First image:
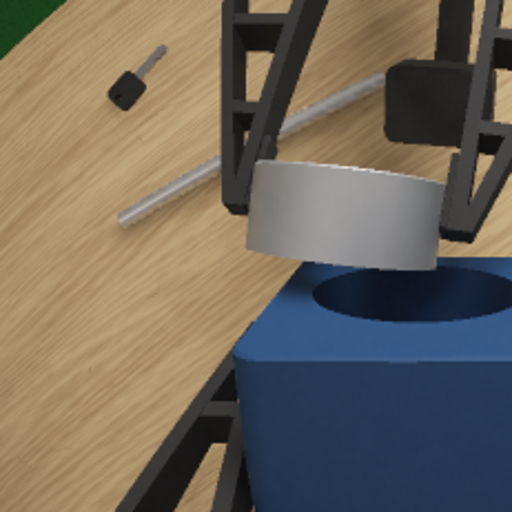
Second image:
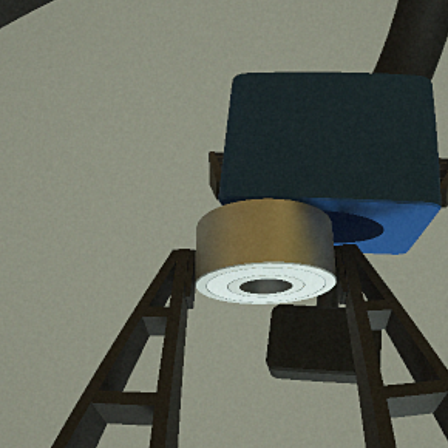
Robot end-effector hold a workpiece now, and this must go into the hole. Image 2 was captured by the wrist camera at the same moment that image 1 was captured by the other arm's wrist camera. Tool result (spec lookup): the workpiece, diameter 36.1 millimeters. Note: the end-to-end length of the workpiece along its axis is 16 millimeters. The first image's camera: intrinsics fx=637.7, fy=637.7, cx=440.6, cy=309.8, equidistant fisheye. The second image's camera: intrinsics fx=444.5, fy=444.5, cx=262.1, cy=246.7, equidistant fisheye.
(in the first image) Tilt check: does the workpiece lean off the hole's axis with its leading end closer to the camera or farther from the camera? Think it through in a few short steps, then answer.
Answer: If it were straight, the workpiece would be seen about 78° from end-on
It's seen about 86° from end-on
Its rear end leans 86 - 78 = 8° farther from the camera, so its leading end points closer to the camera
Answer: closer
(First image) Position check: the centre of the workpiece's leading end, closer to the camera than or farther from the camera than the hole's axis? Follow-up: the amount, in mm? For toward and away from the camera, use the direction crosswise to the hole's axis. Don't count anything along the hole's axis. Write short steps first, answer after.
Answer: The first image: leading end at (340, 256), hole at (417, 289)
The second image: leading end at (264, 230), hole at (320, 229)
Let g be the gap along the axis, d the offset away from the first image's camera, and s the offset to the right in the first image
s ≈ -13.8 mm
In the first image it looks 6.3 mm out along the axis: 0.96 g + 0.26 d + 0.02 s = 6.3
In the second image it looks 1.0 mm out along the axis: 0.97 g - 0.25 d - 0.03 s = 1.0
Solving: g = 3.6 mm, d = 11.8 mm
Answer: farther, 11.8 mm
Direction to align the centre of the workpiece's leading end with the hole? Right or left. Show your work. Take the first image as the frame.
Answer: Leading end at (340, 256), hole at (417, 289)
Gap along the axis ≈ 3.6 mm
Pushed straight in, it lands at (341, 275)
Its miss has a component of 76.4 px left
Scale that way ≈ 5.53 px/mm
Offset = 76.4 / 5.53 = 13.8 mm
Answer: right
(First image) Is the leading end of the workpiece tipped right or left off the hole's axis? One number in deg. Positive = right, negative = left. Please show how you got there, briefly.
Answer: Leading end at (340, 256)
10 mm back along its center line: (346, 203)
If it were straight, that would be at (339, 203)
The difference has a component of 7.3 px right
At about 5.36 px/mm, that's 7.3 / 5.36 = 1.4 mm
Its rear end leans asin(1.4 / 10) = 8° that way, so its leading end points left
Answer: -8
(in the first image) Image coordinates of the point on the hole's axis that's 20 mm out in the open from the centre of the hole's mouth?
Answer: (417, 173)
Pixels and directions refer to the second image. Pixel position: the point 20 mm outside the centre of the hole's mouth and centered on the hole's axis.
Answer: (317, 298)
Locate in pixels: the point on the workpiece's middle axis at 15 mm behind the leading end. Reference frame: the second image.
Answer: (265, 284)
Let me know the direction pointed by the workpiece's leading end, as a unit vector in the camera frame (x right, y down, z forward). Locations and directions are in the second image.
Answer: [-0.03, -0.93, 0.37]
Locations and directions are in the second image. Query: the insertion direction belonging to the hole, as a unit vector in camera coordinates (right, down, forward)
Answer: [0.07, -0.98, 0.21]
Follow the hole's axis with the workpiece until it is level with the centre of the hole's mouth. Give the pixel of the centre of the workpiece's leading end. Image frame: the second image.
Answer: (265, 217)
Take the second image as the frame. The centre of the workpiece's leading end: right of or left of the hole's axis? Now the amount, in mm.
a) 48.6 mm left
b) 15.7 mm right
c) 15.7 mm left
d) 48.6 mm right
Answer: c
